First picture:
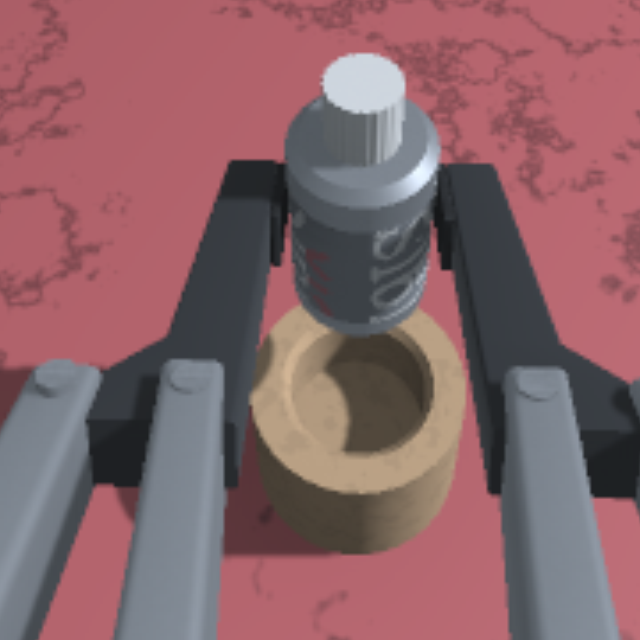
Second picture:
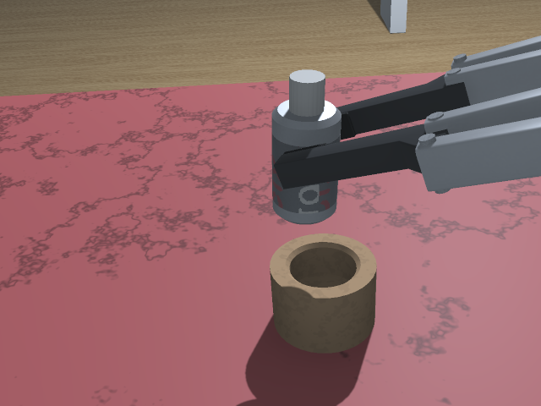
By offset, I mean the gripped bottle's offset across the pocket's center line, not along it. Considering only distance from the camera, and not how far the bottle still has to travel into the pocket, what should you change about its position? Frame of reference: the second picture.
Move it closer to the camera
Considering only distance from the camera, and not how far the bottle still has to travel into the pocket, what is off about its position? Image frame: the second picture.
It is too far from the camera
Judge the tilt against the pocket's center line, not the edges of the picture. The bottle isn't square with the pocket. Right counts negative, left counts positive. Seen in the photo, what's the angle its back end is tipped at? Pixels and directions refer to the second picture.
-3.0°
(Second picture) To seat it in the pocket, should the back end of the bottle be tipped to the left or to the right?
left
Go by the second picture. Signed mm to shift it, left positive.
-6.5 mm
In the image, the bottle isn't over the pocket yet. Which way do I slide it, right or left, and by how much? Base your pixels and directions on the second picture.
Right, 6.5 mm
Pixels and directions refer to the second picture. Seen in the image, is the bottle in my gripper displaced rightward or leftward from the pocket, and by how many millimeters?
Leftward, 6.5 mm
